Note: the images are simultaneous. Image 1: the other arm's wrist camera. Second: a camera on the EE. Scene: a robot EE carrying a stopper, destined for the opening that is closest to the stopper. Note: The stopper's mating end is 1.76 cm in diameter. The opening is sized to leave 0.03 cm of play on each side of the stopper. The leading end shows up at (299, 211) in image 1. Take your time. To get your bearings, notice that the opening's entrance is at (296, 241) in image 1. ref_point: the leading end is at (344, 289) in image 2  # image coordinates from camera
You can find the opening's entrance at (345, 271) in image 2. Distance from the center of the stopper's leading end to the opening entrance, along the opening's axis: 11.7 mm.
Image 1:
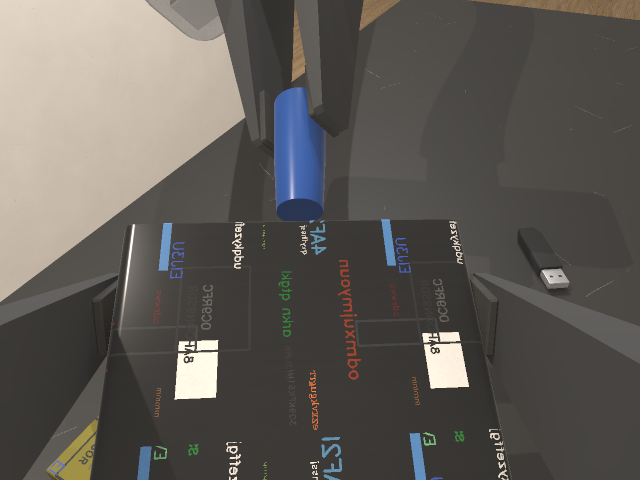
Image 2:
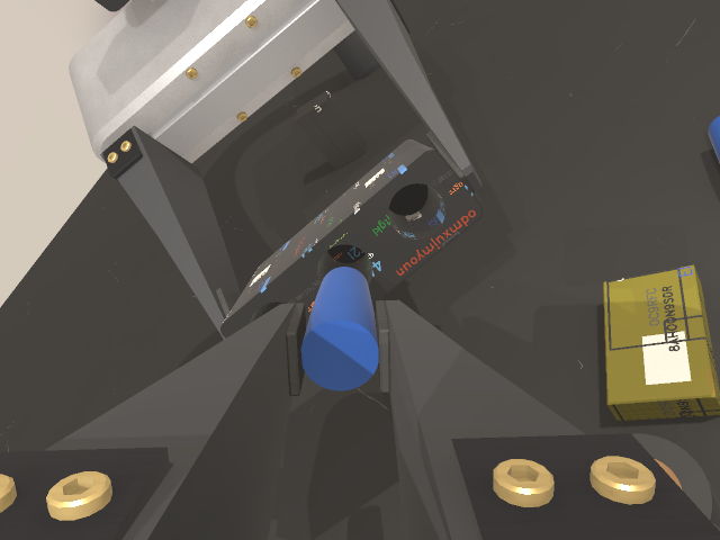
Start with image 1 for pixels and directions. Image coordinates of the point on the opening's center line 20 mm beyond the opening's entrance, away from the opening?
(294, 186)

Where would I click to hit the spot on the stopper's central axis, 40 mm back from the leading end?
(299, 117)

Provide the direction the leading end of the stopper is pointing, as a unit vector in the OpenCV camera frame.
[0.02, 0.86, -0.51]

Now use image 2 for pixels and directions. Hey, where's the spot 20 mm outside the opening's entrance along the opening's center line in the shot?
(343, 289)

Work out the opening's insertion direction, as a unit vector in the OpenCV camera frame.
[0.00, -0.26, 0.97]

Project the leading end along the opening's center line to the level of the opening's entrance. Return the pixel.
(345, 278)

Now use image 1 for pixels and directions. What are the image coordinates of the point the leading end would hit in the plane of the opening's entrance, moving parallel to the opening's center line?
(301, 244)

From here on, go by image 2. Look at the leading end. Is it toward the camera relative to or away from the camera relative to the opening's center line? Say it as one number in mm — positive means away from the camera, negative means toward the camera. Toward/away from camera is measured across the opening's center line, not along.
+3

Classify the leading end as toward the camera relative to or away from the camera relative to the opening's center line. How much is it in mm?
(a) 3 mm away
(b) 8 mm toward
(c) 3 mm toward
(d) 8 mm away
a

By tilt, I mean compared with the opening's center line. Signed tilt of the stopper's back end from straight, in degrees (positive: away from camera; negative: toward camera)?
+3°

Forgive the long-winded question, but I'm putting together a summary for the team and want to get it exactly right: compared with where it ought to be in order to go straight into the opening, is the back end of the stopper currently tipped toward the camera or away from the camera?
Away

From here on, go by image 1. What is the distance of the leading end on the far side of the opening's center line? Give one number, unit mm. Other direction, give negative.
+2

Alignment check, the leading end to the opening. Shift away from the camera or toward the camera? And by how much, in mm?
Toward, 2 mm

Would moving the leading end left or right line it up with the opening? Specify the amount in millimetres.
Left, 1 mm

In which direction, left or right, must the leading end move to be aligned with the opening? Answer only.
Left
